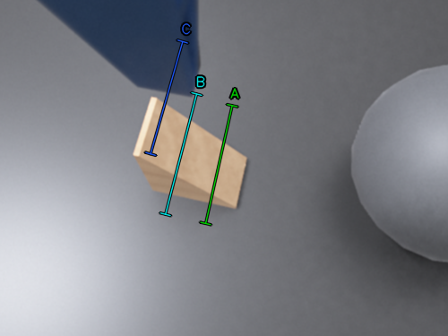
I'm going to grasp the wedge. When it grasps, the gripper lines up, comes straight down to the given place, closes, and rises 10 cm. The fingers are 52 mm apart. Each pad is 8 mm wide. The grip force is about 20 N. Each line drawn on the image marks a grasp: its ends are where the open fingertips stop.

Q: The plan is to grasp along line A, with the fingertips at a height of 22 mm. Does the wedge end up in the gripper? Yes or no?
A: No
